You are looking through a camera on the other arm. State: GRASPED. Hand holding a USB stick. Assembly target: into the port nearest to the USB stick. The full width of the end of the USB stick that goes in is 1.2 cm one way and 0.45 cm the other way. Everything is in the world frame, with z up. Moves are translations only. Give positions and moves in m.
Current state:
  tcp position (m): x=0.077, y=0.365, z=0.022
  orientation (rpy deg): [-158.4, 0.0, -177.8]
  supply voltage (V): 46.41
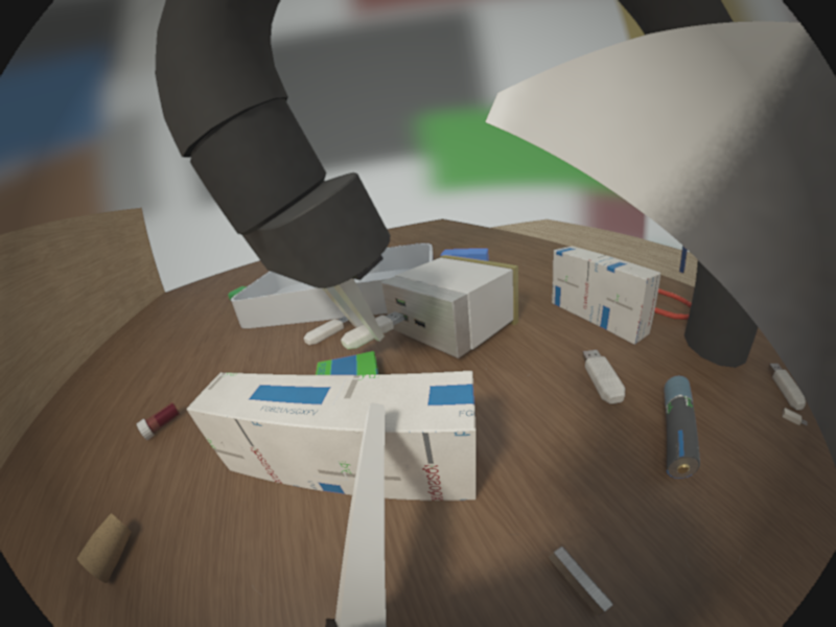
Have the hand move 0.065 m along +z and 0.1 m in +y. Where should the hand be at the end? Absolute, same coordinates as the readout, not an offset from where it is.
x=0.077, y=0.465, z=0.087
